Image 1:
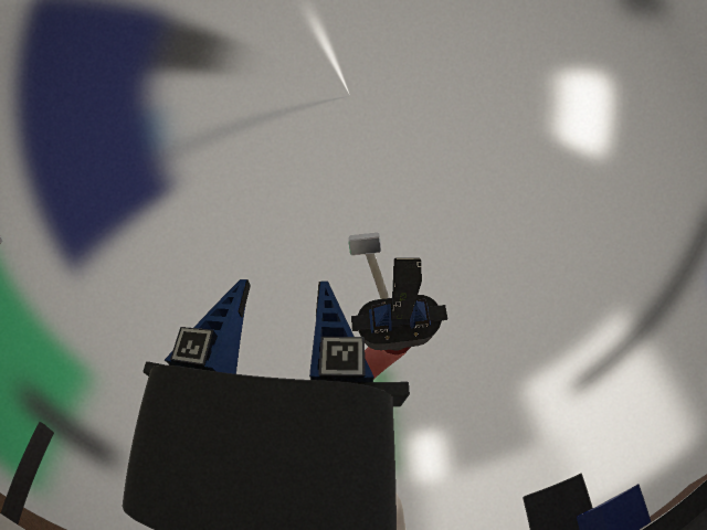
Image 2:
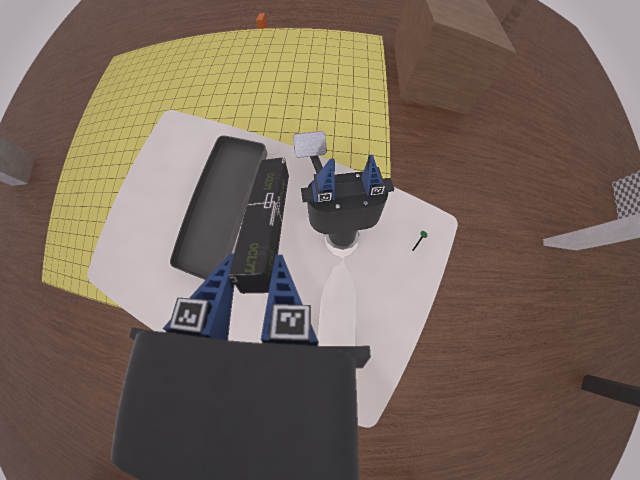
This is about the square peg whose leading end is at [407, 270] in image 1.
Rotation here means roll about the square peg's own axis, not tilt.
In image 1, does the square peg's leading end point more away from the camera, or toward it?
Toward
